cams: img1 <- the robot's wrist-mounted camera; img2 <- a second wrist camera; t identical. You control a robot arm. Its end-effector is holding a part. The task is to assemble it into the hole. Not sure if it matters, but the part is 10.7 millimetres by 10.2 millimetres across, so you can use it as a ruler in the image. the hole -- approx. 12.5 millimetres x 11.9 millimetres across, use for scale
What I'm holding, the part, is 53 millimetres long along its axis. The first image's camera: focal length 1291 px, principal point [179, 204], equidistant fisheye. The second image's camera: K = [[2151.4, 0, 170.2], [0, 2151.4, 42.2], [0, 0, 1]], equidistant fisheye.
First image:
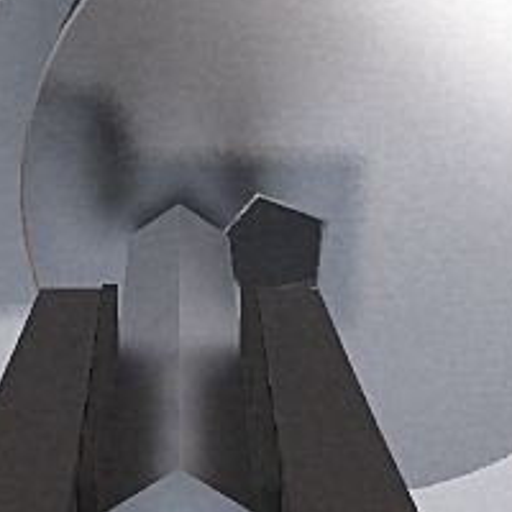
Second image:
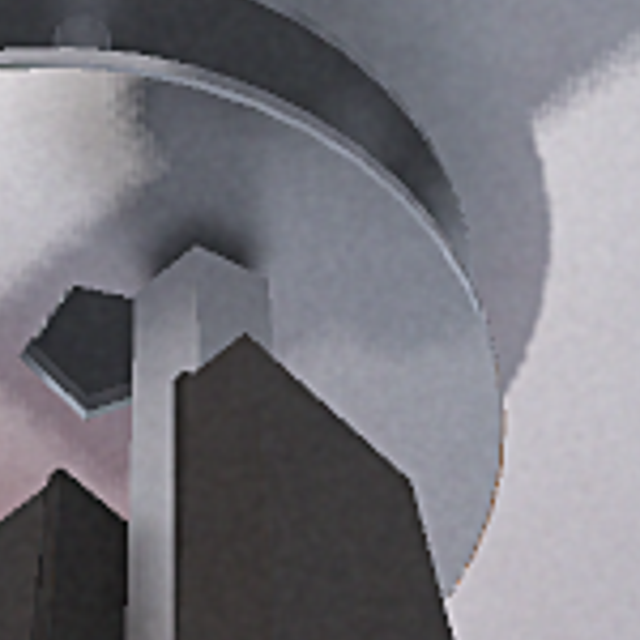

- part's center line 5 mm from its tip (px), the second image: [205, 339]
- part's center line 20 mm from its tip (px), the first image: [179, 333]
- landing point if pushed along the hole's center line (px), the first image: [179, 243]
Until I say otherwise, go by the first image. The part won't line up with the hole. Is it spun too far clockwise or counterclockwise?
It's spun 15° too far clockwise.
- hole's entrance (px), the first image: [272, 252]
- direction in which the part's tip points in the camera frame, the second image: [0.00, -0.43, 0.90]
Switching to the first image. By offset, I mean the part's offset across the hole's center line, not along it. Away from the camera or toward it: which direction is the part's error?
Toward the camera.
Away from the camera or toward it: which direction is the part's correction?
Away from the camera.
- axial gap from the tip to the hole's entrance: 0.3 cm
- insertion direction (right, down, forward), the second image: [0.00, -0.43, 0.90]
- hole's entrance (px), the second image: [104, 352]
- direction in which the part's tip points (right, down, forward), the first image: [0.00, -0.34, 0.94]
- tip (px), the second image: [204, 304]
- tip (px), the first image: [179, 252]
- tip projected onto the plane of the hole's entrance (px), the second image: [203, 288]
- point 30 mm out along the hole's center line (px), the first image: [295, 380]
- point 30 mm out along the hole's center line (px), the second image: [94, 585]
